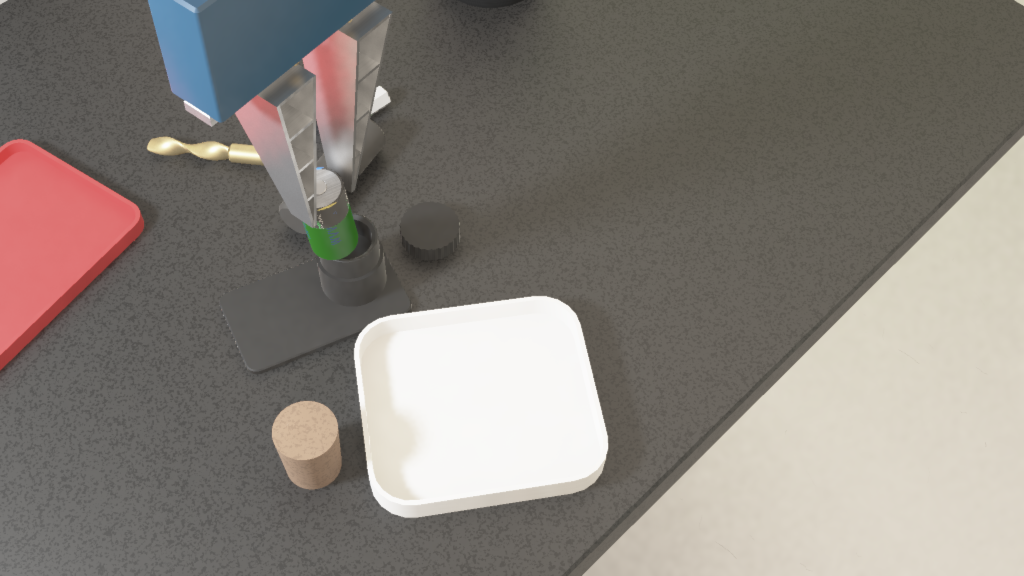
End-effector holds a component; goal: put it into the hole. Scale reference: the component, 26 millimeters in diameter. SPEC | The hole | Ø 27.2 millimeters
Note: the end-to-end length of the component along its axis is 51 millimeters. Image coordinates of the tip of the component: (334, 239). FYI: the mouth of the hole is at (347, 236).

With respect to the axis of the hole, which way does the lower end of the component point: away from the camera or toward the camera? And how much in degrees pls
away, 3.7°

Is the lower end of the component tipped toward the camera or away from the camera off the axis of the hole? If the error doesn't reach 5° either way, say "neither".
neither

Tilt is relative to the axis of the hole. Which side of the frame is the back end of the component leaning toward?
Left

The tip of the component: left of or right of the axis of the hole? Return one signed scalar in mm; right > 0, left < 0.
-7

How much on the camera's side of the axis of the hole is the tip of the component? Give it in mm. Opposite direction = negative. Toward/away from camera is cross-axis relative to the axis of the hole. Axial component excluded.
+6
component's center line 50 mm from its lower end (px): (318, 188)
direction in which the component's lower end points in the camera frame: [0.03, 0.48, 0.88]
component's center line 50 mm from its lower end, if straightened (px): (324, 182)
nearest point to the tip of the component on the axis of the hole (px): (346, 228)
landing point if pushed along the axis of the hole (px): (335, 247)
